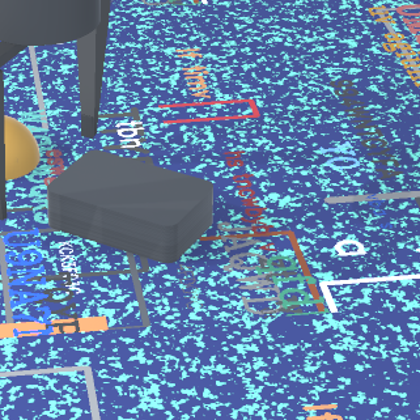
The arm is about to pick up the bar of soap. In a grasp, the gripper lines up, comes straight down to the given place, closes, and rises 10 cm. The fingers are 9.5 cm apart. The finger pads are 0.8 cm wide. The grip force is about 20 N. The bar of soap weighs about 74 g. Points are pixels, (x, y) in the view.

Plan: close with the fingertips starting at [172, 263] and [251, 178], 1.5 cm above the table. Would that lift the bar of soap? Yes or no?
No
